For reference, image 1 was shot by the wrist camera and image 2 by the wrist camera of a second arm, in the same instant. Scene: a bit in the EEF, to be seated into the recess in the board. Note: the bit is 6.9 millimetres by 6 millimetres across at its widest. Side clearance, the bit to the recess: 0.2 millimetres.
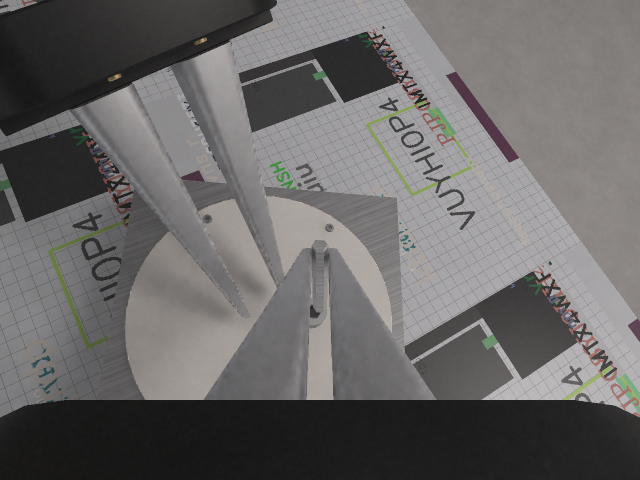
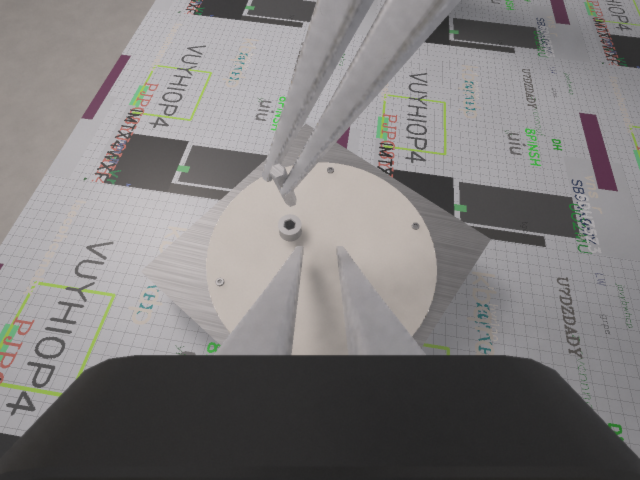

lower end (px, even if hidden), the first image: (320, 307)
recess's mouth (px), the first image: (313, 311)
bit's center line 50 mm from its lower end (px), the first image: (320, 246)
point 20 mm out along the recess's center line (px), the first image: (319, 302)
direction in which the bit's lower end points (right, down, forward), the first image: [0.00, 0.61, 0.80]
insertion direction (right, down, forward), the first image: [-0.16, 0.36, 0.92]
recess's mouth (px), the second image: (289, 224)
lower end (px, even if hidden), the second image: (291, 201)
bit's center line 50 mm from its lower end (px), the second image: (277, 171)
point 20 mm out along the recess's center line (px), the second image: (287, 207)
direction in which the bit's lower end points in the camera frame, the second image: [0.03, 0.14, 0.99]
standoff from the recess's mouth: 23 mm
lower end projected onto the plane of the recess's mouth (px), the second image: (293, 221)
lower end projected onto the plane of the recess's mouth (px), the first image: (313, 317)

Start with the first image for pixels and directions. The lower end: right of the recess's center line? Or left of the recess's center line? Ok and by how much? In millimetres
0 mm

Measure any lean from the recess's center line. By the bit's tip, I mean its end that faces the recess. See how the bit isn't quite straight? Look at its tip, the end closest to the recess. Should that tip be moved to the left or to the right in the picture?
Left

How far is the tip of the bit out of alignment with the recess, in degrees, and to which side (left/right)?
9 degrees, right

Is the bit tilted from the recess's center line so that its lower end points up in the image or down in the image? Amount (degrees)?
down, 16 deg

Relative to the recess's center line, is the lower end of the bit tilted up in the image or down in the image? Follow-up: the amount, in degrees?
down, 16 deg

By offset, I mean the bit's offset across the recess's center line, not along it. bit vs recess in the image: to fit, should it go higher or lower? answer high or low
high

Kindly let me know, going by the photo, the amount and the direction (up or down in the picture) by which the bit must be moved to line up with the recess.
Up, 3 mm
